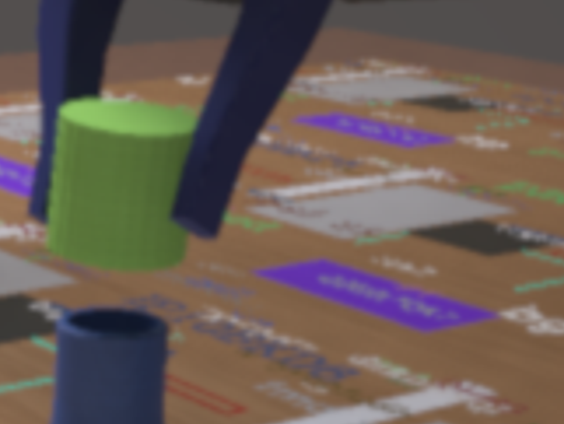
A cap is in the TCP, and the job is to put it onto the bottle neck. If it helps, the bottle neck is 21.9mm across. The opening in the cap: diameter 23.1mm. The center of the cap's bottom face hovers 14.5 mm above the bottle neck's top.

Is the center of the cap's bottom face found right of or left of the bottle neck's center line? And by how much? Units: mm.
0.2 mm left
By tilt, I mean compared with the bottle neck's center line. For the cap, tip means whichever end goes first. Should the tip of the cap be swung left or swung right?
It should be swung right.
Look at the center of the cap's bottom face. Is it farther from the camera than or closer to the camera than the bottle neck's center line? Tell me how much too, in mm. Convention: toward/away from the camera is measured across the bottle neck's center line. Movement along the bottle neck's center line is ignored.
Unclear from this view: probably between 8.0 mm closer and 2.0 mm farther. A closer look or another angle would help.
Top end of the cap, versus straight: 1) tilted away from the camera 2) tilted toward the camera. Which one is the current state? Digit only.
2
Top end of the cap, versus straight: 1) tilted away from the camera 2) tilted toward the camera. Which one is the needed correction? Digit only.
1
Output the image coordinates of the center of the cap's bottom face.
(115, 249)
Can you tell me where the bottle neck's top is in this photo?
(113, 321)
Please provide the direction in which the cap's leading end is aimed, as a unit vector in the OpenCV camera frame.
[-0.07, 0.91, 0.41]
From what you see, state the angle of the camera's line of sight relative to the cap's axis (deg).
73
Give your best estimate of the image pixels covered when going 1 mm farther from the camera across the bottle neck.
1.5
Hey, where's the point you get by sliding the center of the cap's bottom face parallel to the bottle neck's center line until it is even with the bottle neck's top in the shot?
(112, 321)
